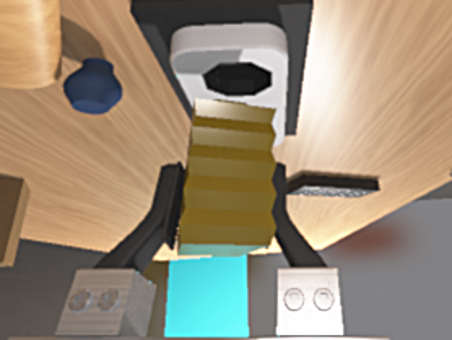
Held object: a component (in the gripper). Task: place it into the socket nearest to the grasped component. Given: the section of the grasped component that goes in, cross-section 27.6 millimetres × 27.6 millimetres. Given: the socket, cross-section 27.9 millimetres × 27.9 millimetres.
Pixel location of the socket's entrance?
[238, 80]
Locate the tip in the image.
[226, 114]
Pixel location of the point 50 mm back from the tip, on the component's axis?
[217, 243]
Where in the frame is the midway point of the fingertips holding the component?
[225, 167]
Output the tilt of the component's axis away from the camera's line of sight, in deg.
65°
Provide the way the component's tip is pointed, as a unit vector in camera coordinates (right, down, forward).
[-0.01, -0.90, 0.45]
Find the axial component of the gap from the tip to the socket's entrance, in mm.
14.8 mm
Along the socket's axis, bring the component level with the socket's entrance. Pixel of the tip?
[226, 83]
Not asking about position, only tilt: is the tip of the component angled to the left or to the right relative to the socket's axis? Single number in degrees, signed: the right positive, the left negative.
4
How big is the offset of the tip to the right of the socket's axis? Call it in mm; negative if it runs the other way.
-5.1
